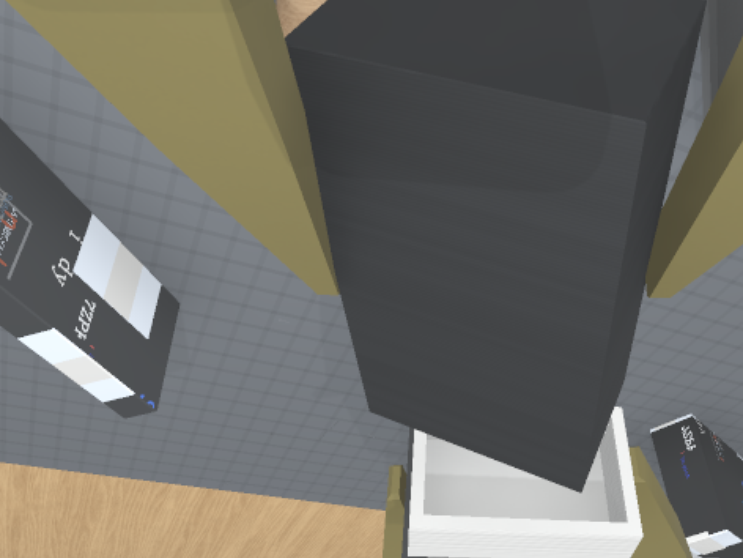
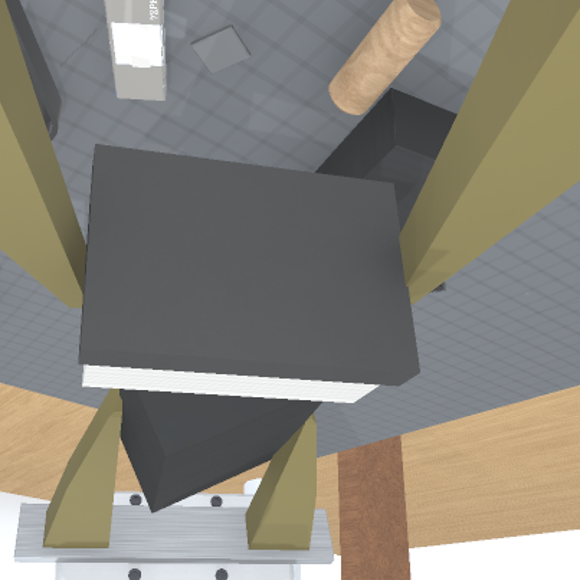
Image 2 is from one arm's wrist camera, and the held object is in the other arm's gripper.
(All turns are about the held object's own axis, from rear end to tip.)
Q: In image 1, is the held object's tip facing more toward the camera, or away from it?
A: away
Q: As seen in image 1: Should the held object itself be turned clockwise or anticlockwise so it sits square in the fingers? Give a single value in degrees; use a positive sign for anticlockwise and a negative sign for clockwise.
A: 24
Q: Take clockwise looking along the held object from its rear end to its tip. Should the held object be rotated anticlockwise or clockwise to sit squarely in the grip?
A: anticlockwise
